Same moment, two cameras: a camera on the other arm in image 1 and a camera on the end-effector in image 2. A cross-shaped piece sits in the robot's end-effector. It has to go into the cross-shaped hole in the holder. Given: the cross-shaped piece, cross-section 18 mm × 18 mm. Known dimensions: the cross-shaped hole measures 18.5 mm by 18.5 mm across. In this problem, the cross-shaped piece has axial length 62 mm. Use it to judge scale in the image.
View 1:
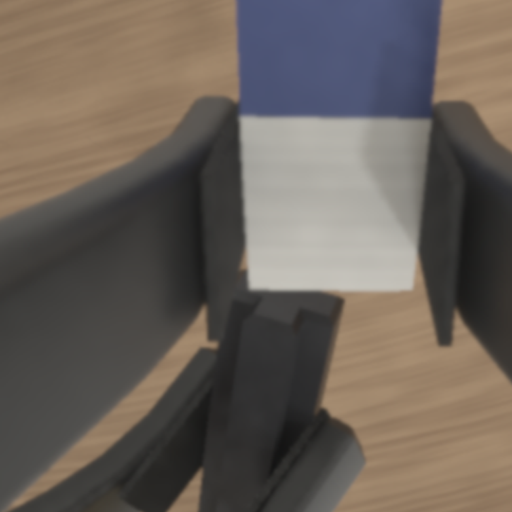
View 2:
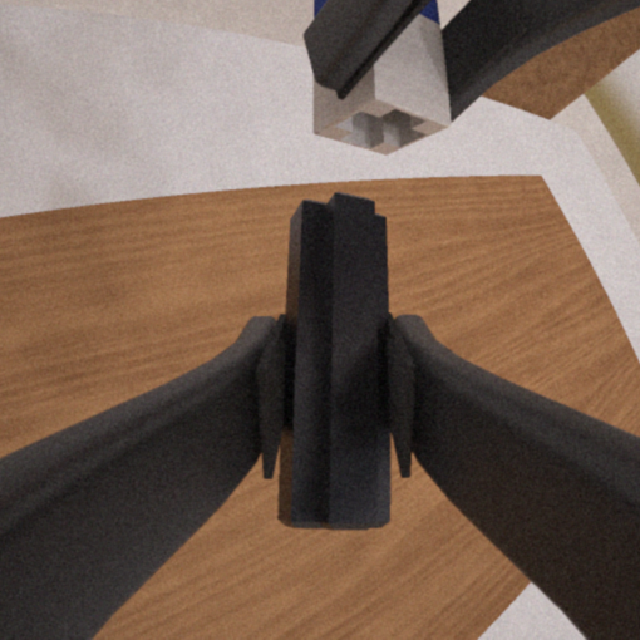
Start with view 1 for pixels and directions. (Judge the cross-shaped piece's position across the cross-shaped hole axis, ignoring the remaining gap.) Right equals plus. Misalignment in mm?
-6.4 mm

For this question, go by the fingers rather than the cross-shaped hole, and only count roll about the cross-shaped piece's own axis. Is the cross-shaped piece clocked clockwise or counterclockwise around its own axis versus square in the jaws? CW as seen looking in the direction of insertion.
Clockwise

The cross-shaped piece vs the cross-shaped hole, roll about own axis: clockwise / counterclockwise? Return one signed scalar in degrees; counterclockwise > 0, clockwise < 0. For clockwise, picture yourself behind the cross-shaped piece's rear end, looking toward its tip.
15

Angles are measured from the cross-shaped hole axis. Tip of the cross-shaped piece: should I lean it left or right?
Left.

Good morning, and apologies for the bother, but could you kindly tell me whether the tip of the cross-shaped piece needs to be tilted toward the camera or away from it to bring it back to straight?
Toward

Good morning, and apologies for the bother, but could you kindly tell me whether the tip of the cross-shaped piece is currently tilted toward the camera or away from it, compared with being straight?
Away

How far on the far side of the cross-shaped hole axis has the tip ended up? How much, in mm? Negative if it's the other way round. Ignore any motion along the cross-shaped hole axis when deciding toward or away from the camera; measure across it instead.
7.3

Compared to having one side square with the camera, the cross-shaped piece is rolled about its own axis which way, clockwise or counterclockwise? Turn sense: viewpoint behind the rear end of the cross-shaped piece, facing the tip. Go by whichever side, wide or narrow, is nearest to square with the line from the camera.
Counterclockwise
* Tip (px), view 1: (286, 292)
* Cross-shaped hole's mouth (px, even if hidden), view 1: (330, 239)
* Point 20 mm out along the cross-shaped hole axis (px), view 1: (327, 334)
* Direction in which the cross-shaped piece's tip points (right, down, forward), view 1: [0.18, -0.93, -0.34]
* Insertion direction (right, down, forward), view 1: [0.03, -0.86, -0.50]
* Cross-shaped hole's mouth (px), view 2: (381, 130)
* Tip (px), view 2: (338, 212)
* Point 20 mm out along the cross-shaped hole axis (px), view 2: (385, 219)
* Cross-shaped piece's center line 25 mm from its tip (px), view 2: (336, 328)
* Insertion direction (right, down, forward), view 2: [-0.01, -0.99, 0.13]
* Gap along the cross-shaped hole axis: 17.9 mm
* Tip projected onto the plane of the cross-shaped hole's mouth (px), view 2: (337, 134)
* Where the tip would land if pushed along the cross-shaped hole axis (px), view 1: (285, 205)

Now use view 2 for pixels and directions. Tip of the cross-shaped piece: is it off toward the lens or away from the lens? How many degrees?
Away from the lens, 13°
